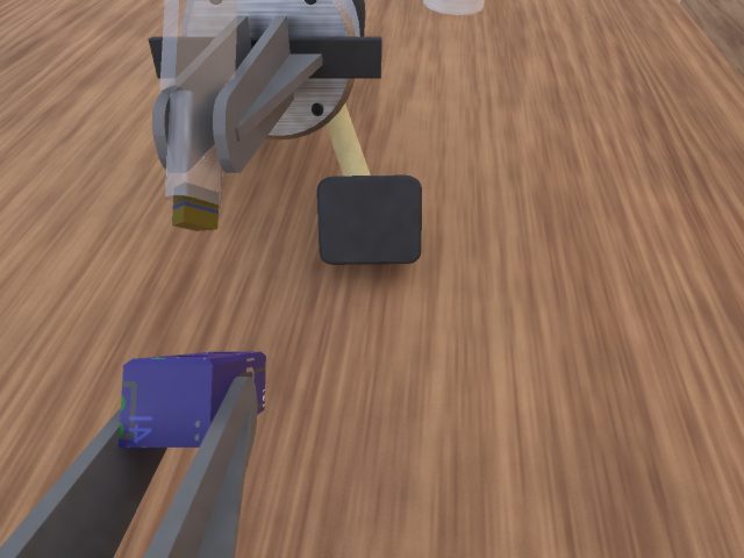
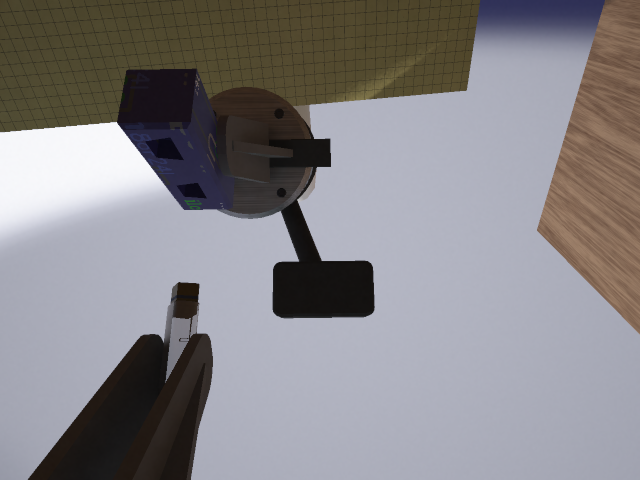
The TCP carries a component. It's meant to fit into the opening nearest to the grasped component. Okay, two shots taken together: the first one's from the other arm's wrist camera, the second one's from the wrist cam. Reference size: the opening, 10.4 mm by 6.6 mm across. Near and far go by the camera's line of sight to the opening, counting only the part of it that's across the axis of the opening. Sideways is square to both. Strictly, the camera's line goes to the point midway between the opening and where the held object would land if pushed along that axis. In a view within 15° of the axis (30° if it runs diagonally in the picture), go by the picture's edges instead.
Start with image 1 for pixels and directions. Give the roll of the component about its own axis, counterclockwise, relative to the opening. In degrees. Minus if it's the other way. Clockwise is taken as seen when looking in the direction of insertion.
-32
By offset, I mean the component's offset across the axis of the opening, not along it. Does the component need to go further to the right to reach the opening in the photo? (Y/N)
Y
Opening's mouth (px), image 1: (191, 356)
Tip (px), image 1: (192, 227)
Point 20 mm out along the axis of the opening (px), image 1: (195, 264)
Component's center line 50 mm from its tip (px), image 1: (202, 14)
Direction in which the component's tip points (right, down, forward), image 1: [0.00, 0.99, -0.12]
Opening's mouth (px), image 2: (191, 191)
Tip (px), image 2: (185, 285)
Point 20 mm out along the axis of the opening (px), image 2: (184, 255)
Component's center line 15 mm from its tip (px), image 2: (179, 340)
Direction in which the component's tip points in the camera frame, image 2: [-0.01, -0.94, 0.34]
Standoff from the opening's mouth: 27.8 mm
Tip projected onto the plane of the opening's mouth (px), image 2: (194, 195)
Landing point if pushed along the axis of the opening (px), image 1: (186, 356)
